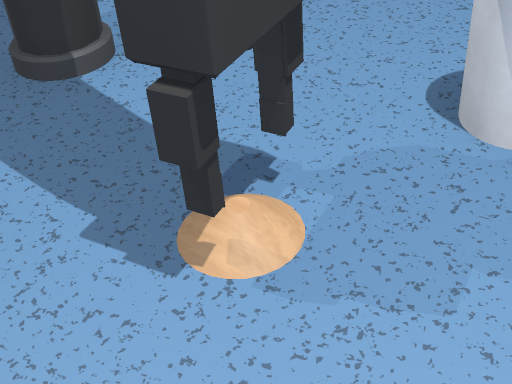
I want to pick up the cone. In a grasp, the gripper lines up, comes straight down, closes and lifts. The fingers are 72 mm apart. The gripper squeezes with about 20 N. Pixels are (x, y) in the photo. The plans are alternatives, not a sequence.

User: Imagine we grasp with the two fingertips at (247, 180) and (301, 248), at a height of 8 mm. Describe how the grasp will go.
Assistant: It slips out of the fingers as they lift.

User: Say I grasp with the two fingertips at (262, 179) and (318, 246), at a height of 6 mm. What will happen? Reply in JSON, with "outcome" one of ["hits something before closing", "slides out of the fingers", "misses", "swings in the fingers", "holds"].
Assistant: {"outcome": "slides out of the fingers"}

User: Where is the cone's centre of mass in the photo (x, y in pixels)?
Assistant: (239, 224)
